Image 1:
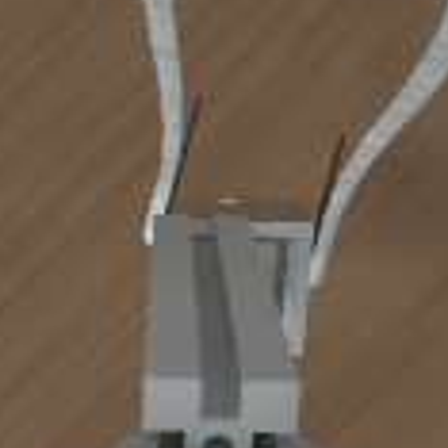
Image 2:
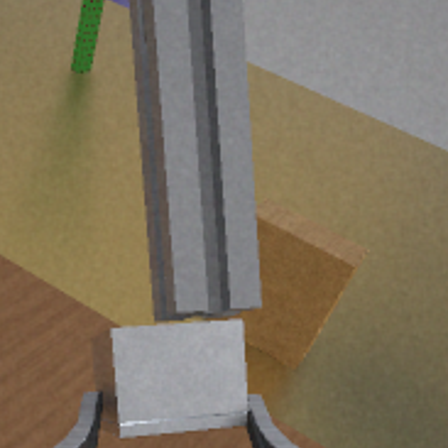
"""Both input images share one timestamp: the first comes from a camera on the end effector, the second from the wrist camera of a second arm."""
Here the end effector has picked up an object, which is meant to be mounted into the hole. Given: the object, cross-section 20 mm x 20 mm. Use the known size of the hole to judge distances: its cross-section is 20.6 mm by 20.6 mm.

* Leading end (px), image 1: [199, 260]
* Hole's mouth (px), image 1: [239, 289]
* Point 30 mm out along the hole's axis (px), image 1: [248, 335]
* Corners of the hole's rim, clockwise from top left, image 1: [194, 242], [289, 245], [281, 334], [190, 332]
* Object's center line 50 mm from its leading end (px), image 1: [207, 341]
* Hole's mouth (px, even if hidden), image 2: [160, 329]
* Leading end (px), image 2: [205, 315]
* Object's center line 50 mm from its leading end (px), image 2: [189, 96]
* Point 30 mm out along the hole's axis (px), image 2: [151, 204]
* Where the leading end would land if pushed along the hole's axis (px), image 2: [205, 324]
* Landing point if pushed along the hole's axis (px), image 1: [198, 257]
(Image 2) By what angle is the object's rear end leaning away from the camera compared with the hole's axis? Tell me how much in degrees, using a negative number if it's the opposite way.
0
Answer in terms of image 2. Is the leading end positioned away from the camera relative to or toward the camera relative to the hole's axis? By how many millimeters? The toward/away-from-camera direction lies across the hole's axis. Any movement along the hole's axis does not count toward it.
Toward, 3.9 mm
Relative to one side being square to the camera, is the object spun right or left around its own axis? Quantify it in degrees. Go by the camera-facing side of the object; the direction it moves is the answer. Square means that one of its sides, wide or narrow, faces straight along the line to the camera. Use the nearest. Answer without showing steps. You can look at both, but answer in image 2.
Right, 19°
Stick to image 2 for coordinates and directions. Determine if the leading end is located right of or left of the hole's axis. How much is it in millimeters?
Right, 10.9 mm
